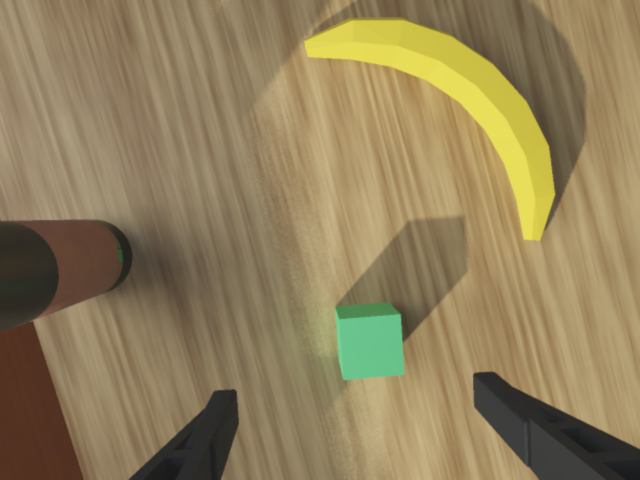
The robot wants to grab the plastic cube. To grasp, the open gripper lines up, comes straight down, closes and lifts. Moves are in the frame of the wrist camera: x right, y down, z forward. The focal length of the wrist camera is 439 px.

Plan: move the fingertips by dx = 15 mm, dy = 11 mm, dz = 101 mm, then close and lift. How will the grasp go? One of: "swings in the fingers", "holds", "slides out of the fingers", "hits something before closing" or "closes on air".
closes on air

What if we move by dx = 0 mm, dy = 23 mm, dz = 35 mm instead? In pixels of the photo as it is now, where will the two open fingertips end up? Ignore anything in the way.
(254, 430) and (443, 416)

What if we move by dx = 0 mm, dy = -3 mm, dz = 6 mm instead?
(241, 391) and (466, 375)

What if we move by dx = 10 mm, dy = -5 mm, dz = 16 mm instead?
(273, 376) and (485, 361)

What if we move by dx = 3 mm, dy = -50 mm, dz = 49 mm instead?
(264, 253) and (441, 242)
